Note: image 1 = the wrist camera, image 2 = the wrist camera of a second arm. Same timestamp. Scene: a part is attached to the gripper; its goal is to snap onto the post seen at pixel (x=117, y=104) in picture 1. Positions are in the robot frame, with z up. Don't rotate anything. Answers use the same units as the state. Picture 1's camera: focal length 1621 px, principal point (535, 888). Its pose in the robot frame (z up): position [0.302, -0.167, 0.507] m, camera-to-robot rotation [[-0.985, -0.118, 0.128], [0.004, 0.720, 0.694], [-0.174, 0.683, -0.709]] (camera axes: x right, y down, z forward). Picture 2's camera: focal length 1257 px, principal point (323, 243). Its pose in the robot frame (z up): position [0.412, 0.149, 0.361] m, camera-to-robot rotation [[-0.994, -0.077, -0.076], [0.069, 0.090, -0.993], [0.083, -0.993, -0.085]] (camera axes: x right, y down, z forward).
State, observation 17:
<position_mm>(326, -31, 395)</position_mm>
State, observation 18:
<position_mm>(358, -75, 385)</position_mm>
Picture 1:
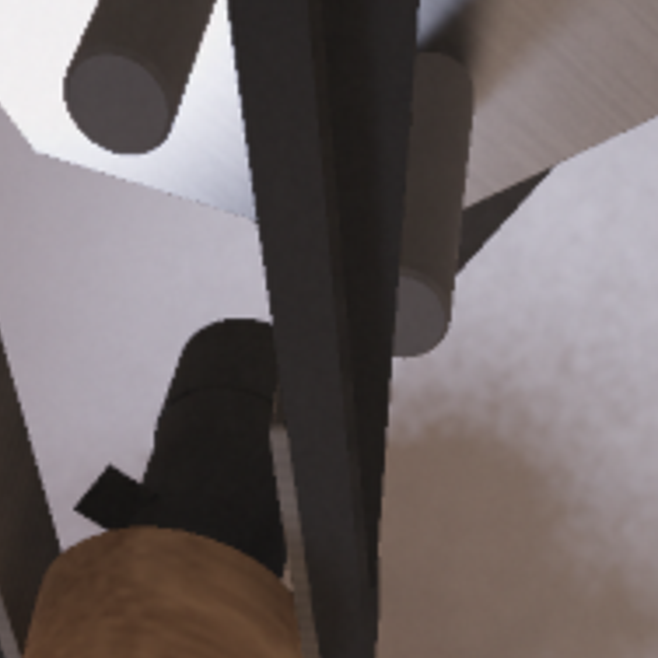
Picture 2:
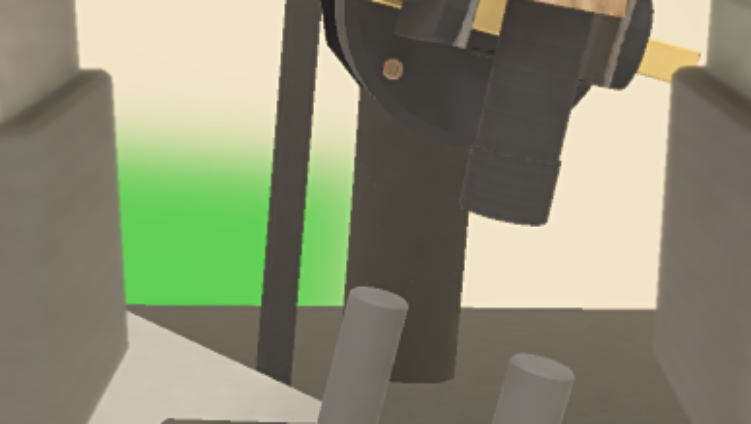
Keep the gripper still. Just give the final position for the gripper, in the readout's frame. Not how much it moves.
(358, -75, 385)
